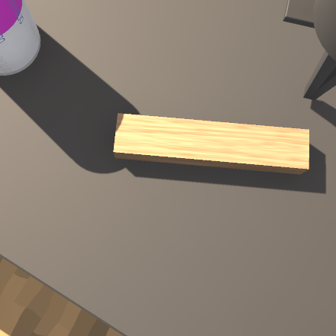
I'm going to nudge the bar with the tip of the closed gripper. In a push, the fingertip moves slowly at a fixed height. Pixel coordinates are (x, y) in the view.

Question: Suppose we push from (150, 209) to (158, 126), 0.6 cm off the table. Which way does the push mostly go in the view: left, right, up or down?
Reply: up

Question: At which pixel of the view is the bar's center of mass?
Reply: (210, 144)

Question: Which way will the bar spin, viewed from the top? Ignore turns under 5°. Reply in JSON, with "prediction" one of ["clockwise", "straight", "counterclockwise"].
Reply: {"prediction": "clockwise"}
